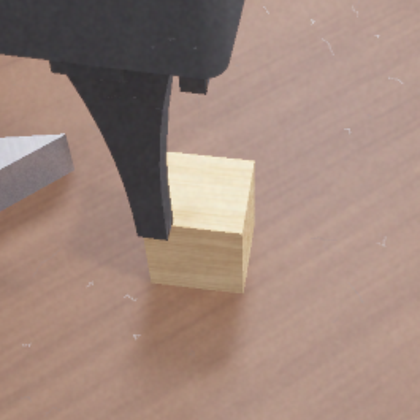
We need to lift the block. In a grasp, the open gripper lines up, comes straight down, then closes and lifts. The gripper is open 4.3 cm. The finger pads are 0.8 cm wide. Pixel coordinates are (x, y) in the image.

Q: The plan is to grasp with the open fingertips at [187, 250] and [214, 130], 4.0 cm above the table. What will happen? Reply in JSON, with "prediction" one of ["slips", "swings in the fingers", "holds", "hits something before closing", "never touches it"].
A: {"prediction": "never touches it"}
